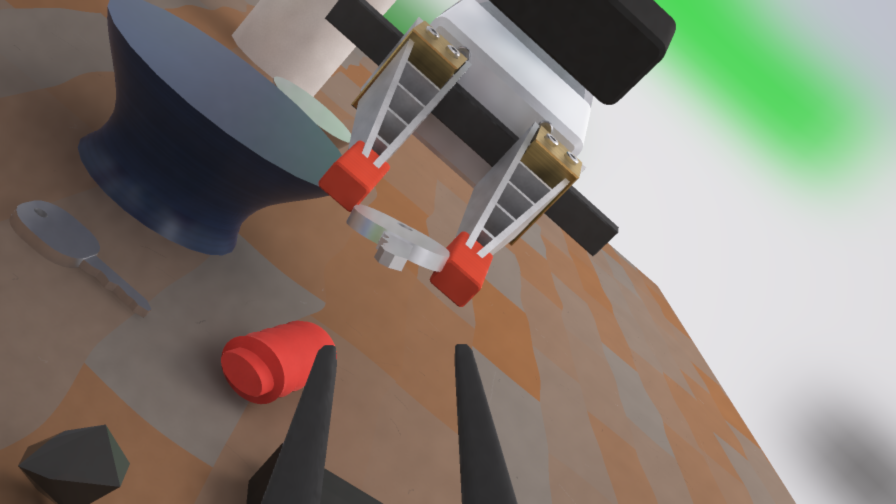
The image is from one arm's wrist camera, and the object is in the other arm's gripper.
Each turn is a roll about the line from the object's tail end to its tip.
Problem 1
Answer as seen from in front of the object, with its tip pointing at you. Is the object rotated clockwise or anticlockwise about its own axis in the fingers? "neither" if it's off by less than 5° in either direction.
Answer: Anticlockwise
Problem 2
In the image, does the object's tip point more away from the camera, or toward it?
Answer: Toward
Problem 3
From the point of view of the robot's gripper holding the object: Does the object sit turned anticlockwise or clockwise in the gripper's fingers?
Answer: Clockwise
